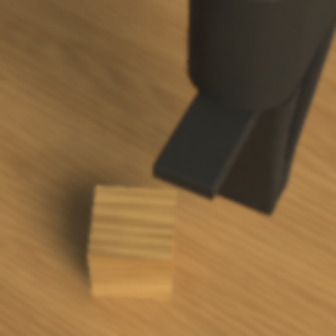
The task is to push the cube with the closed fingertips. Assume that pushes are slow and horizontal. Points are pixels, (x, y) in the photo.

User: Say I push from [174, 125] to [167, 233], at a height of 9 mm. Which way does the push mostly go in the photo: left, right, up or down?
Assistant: down

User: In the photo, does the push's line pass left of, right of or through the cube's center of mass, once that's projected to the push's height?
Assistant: Right of it

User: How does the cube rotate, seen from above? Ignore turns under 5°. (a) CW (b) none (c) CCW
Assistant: a
